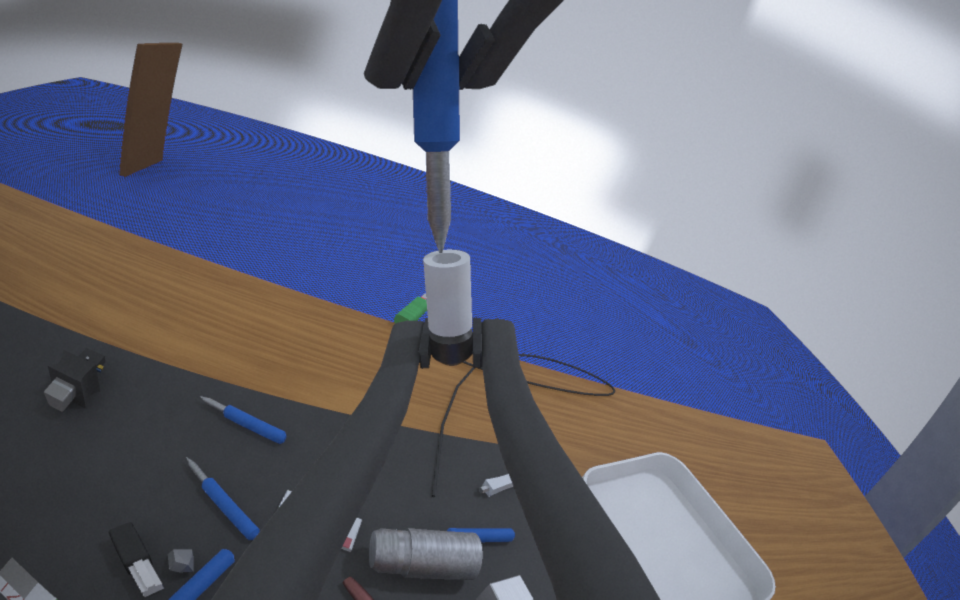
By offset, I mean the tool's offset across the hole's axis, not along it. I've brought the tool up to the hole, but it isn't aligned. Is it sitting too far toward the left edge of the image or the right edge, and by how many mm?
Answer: The left edge, 1.1 mm
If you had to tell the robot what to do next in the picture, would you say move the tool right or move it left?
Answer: I'd say move it right.
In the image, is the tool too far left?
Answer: Yes
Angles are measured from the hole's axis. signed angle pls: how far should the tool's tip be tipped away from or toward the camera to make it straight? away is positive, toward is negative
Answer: +6°
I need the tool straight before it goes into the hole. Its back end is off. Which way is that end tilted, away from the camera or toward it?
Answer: Away from the camera.
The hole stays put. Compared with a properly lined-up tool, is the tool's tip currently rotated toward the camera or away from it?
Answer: The tip is rotated 6° toward the camera.
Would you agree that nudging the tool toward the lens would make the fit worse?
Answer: No
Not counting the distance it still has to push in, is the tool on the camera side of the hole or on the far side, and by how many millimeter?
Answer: On the far side, 2.7 mm.
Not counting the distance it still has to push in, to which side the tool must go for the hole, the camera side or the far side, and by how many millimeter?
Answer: To the camera side, 2.7 mm.
